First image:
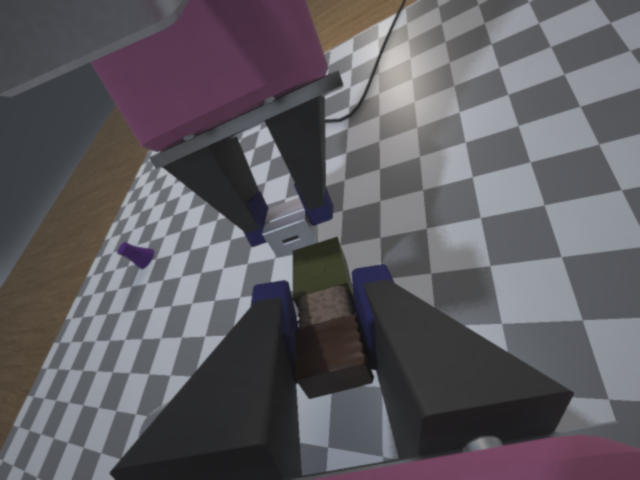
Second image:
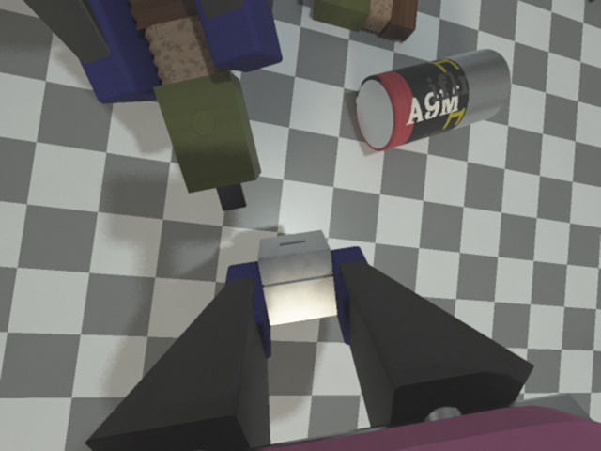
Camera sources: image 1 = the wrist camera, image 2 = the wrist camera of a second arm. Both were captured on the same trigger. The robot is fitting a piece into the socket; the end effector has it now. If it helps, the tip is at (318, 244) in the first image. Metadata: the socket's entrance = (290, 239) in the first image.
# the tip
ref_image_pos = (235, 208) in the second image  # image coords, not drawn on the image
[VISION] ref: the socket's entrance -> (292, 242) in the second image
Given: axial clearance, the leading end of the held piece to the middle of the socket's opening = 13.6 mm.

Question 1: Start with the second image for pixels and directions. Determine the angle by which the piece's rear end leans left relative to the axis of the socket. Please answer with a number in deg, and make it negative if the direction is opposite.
+4
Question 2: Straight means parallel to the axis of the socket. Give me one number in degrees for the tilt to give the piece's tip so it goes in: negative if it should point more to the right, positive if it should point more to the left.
+4°
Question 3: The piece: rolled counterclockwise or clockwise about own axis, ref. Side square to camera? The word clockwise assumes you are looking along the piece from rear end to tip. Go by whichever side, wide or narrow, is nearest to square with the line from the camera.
clockwise
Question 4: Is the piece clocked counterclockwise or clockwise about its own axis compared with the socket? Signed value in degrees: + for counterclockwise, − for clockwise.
-4
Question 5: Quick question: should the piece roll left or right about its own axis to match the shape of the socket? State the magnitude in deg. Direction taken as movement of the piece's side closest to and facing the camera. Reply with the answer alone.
right, 4 degrees
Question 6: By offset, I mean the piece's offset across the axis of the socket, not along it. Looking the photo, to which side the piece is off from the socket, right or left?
Left
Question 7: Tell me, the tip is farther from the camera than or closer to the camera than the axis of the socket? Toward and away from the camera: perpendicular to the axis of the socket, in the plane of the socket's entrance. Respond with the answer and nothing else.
closer
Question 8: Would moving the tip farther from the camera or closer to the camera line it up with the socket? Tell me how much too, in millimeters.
farther, 1 mm
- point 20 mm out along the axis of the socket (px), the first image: (287, 269)
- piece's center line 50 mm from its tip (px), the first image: (331, 352)
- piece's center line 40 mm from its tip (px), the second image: (189, 47)
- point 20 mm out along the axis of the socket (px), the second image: (282, 177)
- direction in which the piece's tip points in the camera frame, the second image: [0.19, 0.92, 0.34]
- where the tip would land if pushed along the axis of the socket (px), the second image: (244, 252)
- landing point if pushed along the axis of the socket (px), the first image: (318, 225)
